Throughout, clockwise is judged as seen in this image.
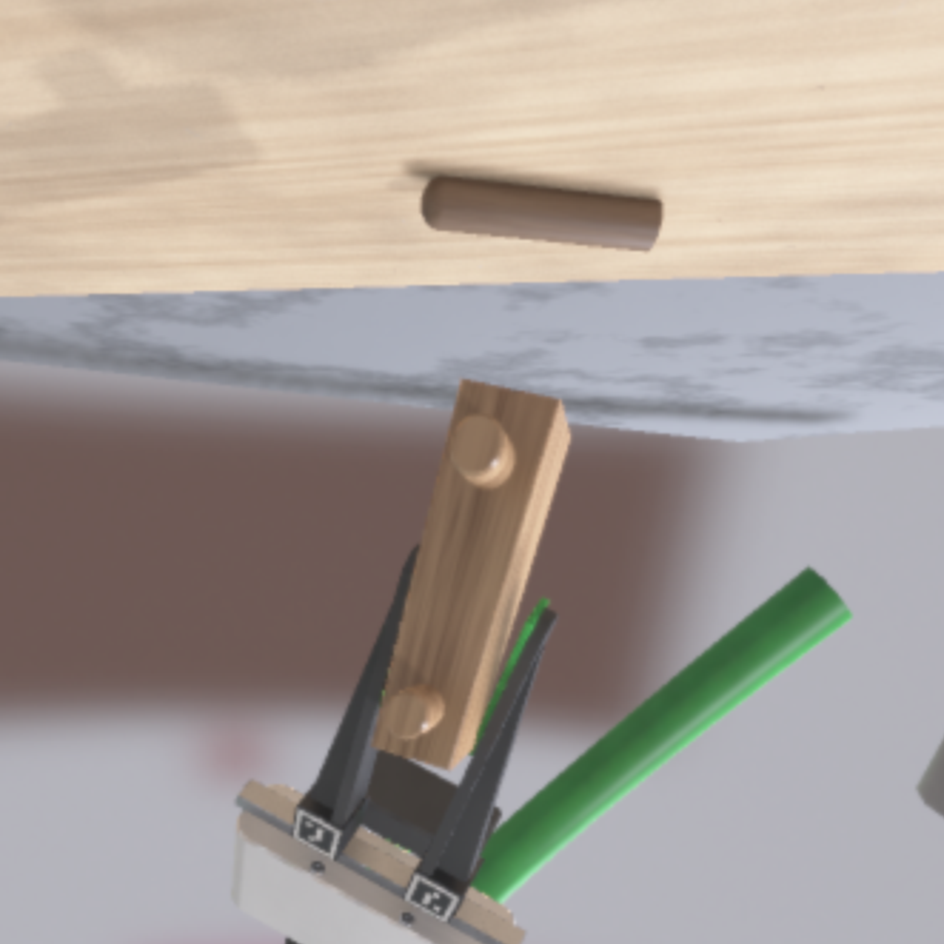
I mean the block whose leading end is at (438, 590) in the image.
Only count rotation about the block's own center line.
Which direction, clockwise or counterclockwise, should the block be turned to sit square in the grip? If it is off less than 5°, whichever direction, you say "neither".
Clockwise
